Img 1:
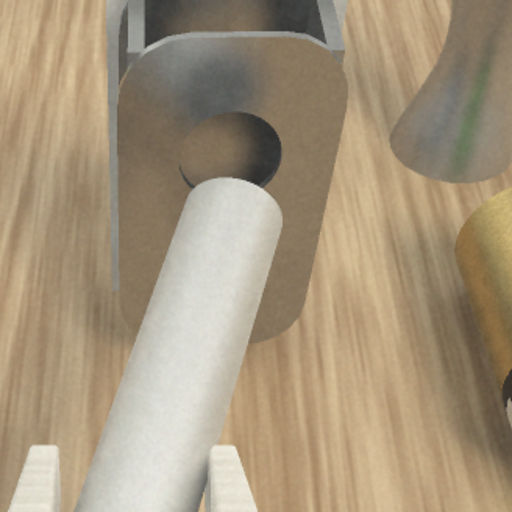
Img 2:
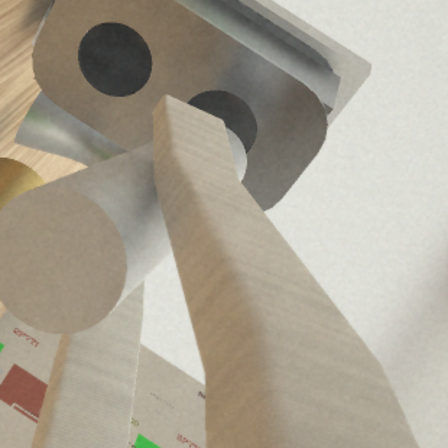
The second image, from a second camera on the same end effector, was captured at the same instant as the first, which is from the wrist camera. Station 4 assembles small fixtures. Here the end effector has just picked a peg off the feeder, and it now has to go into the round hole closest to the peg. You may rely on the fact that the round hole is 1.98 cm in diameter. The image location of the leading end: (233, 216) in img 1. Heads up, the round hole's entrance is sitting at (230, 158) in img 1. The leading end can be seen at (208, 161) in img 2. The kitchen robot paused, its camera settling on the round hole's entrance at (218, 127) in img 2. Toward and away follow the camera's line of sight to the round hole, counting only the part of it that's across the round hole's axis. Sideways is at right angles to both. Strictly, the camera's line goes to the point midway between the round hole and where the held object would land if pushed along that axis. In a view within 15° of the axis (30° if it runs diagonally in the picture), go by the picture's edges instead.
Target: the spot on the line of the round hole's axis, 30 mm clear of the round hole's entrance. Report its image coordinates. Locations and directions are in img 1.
(240, 263)

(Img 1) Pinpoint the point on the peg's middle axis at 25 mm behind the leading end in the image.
(197, 325)

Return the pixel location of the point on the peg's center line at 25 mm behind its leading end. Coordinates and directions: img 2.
(185, 175)

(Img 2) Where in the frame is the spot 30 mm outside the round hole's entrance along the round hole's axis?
(189, 180)

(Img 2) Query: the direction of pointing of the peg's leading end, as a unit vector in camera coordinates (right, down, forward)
[0.28, -0.14, 0.95]

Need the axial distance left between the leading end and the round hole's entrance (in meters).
0.019

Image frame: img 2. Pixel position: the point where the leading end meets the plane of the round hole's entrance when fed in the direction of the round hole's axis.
(225, 128)

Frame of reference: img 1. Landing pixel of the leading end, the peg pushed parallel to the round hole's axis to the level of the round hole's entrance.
(227, 150)

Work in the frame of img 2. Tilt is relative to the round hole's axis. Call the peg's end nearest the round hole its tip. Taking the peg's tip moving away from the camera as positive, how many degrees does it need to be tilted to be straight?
-18°

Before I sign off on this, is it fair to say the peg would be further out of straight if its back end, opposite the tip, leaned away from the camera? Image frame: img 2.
No

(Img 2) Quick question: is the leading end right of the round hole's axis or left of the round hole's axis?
Right

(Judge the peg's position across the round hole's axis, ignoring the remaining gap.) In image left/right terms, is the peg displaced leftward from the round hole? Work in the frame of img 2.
No
